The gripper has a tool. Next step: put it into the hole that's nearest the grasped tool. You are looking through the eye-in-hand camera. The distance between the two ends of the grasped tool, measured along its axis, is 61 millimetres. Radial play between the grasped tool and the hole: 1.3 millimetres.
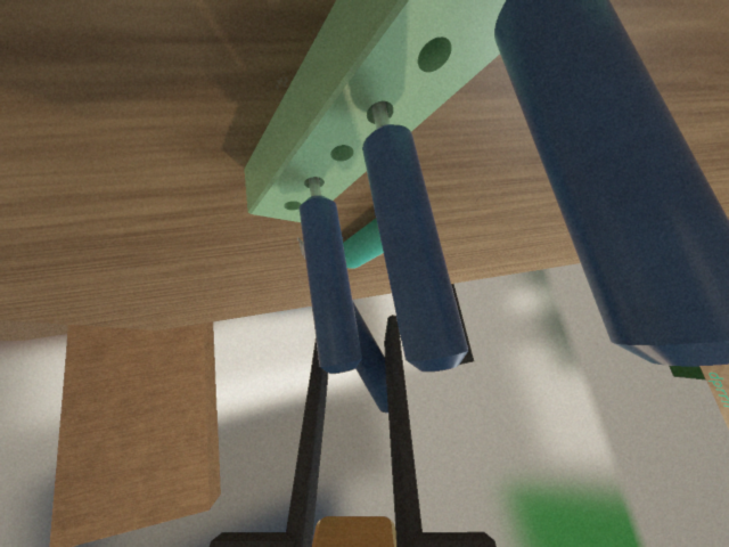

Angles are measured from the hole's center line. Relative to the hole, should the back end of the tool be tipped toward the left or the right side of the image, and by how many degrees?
Toward the left side, 23 degrees
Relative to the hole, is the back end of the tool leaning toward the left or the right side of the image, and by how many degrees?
Toward the right side, 23 degrees
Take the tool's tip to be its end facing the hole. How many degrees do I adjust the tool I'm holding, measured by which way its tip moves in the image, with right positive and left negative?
23°
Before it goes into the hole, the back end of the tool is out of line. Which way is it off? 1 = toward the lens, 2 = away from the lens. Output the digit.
2
